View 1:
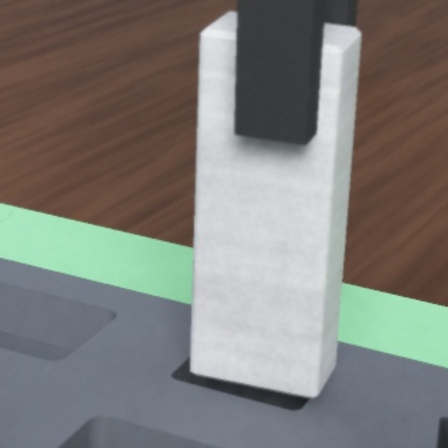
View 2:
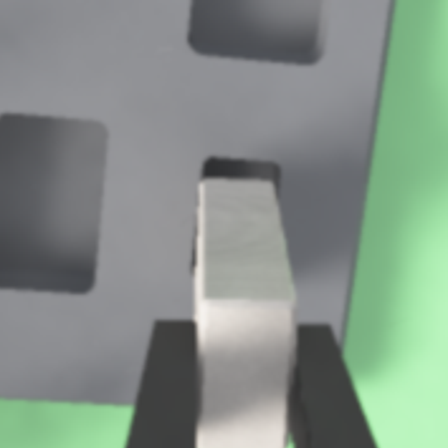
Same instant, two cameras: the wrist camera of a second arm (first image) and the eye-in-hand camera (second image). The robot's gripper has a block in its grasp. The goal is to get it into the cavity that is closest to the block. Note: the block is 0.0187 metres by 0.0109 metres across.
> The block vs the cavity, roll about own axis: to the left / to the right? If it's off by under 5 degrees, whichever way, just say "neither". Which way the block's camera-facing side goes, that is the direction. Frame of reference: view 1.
neither
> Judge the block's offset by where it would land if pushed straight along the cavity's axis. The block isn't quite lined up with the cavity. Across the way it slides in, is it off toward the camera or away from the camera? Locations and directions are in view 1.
toward
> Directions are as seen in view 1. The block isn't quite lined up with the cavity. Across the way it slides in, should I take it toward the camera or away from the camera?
away
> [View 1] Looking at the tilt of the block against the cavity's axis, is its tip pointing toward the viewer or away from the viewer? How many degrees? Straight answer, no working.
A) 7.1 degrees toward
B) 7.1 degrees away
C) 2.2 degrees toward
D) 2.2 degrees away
D
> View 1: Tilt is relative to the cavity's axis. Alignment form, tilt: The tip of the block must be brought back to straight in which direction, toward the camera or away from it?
The tip must be brought back 2.2° toward the camera.
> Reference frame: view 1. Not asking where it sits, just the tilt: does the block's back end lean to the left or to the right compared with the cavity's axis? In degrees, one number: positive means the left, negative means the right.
2.2
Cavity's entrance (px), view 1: (248, 377)
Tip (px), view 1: (263, 371)
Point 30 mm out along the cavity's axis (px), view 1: (266, 178)
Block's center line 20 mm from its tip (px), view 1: (270, 241)
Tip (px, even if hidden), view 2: (234, 238)
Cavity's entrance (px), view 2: (235, 220)
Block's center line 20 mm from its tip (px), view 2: (238, 285)
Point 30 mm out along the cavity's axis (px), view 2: (252, 299)
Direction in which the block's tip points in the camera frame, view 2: [-0.07, -0.26, 0.96]
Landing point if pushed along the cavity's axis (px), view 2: (233, 234)
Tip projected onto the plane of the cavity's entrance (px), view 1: (262, 381)
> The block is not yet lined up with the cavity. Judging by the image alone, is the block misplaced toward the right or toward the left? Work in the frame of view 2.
Toward the left
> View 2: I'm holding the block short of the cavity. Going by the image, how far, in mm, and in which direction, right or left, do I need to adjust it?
0.7 mm, right
